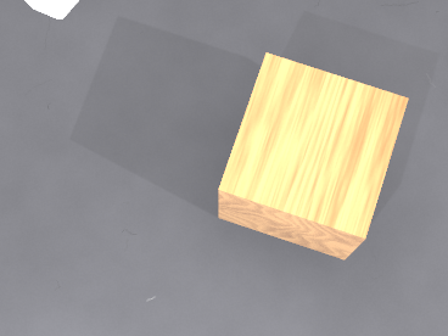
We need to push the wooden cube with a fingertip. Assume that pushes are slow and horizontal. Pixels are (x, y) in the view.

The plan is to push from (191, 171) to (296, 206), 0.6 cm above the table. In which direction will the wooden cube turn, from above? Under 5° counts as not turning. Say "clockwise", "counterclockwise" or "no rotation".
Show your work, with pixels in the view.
In the view, it goes mostly right.
The center of mass is at (307, 161). Projected to the push's height, it's at (302, 174).
The push's line passes below the center of mass.
Pushing right, below the center of mass, turns it counterclockwise.
Answer: counterclockwise
